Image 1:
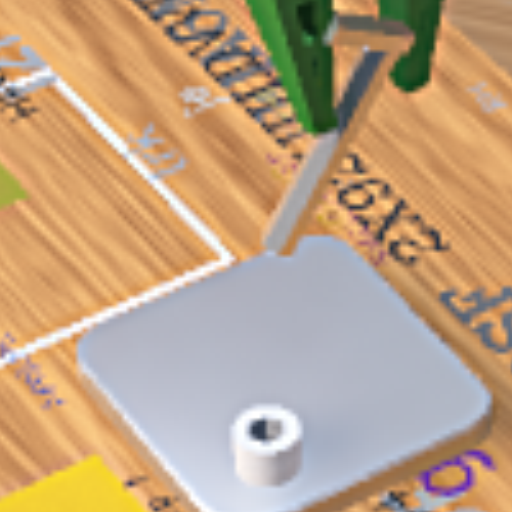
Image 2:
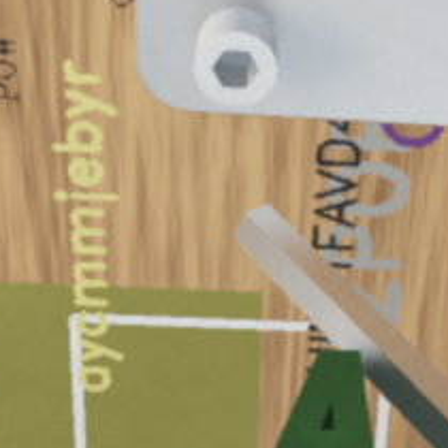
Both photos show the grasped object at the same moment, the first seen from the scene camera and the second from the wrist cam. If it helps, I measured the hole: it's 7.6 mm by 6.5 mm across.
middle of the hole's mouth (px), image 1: (266, 429)
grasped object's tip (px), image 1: (274, 249)
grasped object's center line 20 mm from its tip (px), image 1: (322, 158)
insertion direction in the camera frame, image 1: [0.00, 0.71, 0.70]
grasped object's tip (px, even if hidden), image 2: (255, 226)
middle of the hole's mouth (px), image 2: (235, 69)
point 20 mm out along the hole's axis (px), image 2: (230, 132)
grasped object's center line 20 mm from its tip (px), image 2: (346, 318)
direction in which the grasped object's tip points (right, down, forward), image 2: [-0.49, -0.42, 0.76]
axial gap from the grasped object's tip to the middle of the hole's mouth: 43.7 mm
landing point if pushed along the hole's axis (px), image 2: (262, 69)
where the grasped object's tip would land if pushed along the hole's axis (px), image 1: (284, 420)
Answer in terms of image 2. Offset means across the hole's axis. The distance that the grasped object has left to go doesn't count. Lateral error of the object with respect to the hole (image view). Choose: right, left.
Right
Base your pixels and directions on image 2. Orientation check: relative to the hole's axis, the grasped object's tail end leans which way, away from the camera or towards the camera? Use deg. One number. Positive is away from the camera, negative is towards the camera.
1
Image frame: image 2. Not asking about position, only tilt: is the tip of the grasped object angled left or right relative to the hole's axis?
left
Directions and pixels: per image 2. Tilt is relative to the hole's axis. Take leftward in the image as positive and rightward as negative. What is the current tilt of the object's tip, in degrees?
32°
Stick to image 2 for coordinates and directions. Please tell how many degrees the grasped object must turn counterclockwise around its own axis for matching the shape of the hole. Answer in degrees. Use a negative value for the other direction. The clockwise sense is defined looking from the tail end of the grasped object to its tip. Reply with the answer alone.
-4
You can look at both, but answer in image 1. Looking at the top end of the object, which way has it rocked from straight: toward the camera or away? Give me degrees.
Away from the camera, 15°
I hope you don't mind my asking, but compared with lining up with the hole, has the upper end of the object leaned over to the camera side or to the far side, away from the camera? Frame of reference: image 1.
Far side
